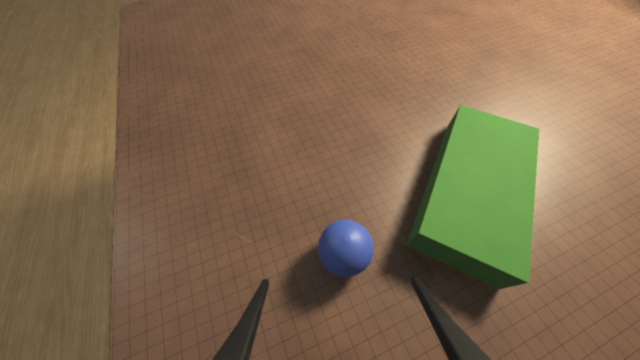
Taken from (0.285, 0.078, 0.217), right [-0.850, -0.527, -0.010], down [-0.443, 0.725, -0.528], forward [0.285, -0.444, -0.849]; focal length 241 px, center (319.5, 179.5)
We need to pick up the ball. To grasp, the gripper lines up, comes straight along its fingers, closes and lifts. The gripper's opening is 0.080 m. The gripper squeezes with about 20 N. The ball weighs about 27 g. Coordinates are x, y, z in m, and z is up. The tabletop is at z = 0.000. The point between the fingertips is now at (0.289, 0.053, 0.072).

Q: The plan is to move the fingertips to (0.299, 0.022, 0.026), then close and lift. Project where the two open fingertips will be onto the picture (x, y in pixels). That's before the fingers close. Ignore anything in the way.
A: (294, 248) and (395, 246)

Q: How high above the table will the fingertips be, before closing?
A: 0.026 m

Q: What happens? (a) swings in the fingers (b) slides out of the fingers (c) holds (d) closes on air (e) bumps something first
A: c
